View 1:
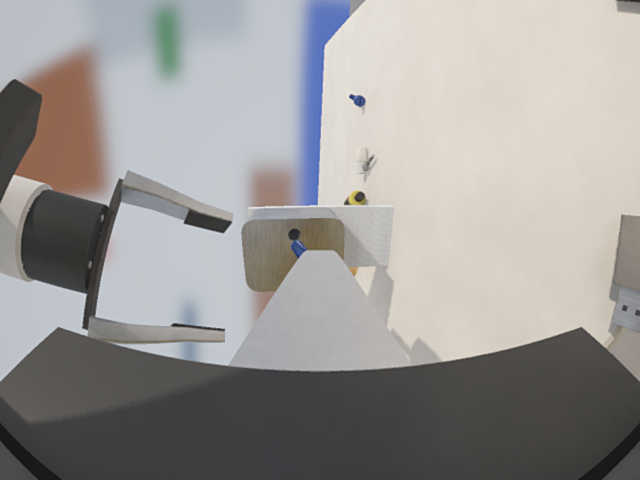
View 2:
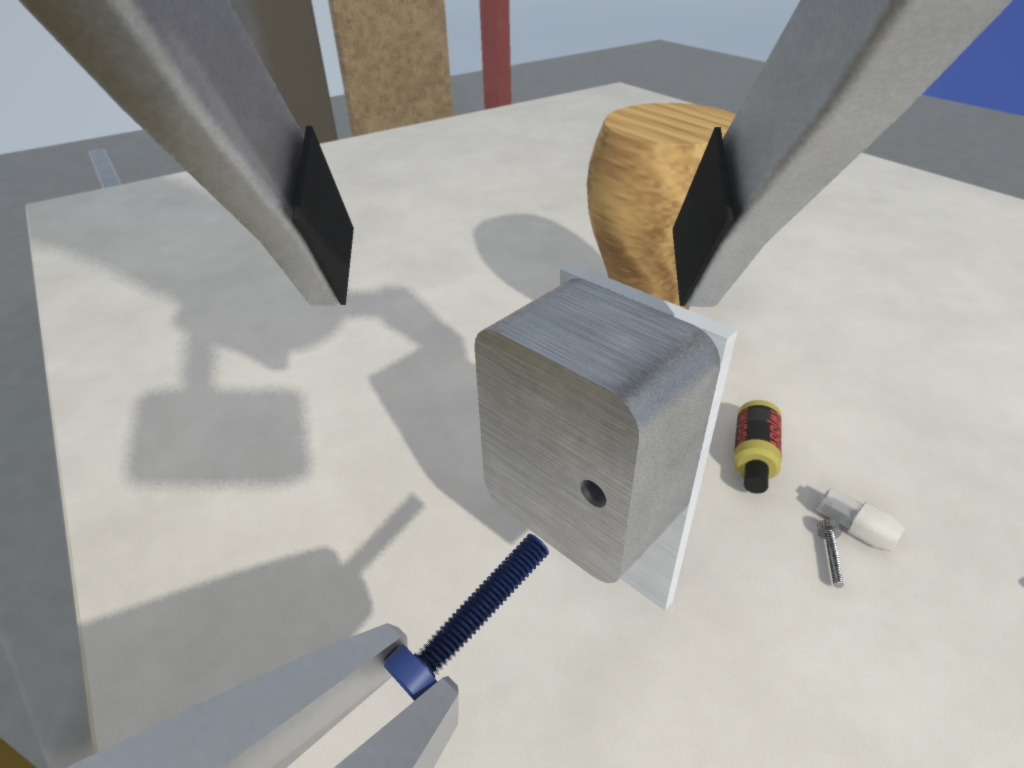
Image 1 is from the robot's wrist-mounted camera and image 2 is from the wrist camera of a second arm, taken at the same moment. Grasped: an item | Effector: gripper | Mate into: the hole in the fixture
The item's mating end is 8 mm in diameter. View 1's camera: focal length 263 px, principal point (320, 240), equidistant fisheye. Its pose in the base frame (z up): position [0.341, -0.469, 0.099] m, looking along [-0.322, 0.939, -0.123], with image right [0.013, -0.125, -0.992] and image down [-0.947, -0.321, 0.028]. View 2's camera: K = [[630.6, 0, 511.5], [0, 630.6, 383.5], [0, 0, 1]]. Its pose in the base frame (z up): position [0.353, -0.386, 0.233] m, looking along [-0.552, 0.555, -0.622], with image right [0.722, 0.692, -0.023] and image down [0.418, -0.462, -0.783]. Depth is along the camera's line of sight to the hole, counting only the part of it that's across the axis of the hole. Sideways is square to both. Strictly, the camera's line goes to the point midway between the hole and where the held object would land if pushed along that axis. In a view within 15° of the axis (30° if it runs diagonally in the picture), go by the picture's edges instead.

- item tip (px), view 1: (296, 245)
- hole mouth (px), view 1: (294, 234)
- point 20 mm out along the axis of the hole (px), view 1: (295, 243)
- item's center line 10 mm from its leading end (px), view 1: (300, 251)
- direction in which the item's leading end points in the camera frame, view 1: [-0.32, -0.32, 0.89]
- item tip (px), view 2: (538, 543)
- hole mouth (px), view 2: (593, 493)
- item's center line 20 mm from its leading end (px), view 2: (487, 599)
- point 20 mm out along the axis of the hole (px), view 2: (547, 534)
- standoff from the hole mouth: 23.5 mm
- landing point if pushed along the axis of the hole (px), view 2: (592, 494)
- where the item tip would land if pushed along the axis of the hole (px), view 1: (295, 234)
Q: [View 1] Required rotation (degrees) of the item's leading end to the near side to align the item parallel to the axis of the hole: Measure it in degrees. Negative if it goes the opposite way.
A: -2
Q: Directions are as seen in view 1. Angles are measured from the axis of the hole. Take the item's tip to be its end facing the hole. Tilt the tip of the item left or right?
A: Right
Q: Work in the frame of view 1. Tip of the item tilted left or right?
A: Left
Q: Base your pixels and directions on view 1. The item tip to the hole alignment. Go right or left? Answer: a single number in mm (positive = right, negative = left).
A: -0.5
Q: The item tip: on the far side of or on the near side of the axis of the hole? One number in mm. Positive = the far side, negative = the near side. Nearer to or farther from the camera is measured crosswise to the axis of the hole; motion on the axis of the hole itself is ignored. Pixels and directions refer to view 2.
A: 0.5
